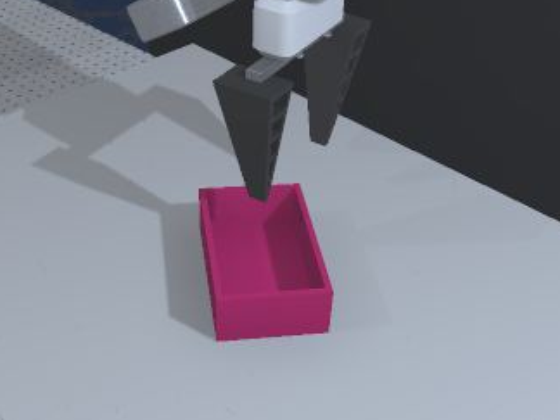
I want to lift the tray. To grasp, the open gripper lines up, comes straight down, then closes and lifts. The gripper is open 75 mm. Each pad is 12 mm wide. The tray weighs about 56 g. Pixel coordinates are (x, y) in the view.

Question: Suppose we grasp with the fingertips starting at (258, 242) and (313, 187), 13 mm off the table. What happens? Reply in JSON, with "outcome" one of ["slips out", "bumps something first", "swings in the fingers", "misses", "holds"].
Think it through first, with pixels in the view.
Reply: Way in: clear.
The fingers overlap it by 20 mm from their tips.
Width at the pads: 13 mm
Once gripped, the pads press on it about 20° from head-on.
Weight: about 56 g
Center of mass: (260, 262), 60 mm horizontally from the middle of where it's gripped
The pads can hold that.
Answer: {"outcome": "holds"}
